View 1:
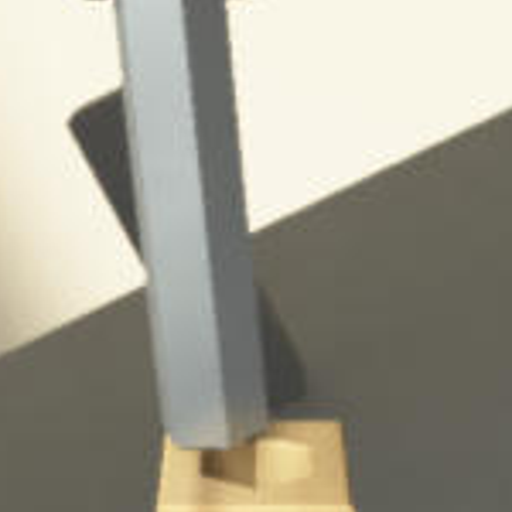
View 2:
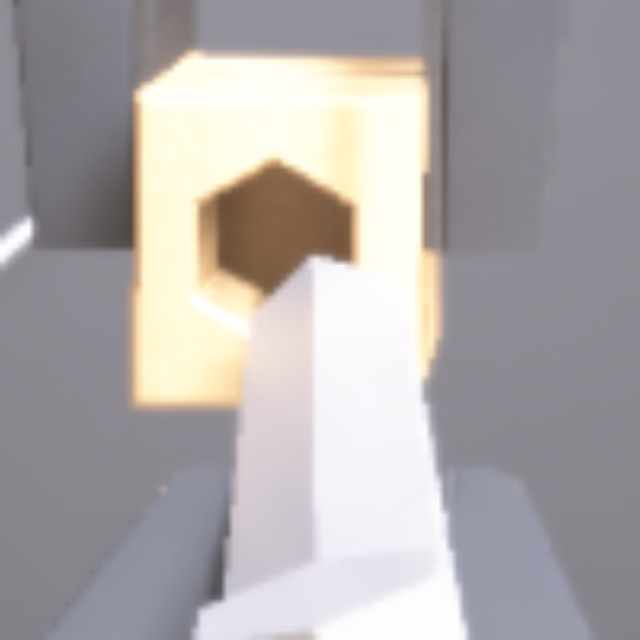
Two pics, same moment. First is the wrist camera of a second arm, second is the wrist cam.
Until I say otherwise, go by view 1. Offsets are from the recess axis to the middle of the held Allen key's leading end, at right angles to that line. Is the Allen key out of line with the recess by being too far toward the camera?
No
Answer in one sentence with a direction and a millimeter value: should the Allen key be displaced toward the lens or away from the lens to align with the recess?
It should be displaced 4.3 mm toward the lens.
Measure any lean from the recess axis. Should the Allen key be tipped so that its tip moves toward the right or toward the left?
Its tip should move toward the left.
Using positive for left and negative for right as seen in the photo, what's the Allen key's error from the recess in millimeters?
+3.2 mm
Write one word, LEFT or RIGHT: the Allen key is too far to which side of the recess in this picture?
LEFT
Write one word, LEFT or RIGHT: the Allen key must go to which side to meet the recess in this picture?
RIGHT
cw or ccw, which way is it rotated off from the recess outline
ccw
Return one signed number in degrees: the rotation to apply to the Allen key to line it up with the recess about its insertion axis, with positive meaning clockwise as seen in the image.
15
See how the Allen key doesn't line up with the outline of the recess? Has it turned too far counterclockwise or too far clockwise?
counterclockwise
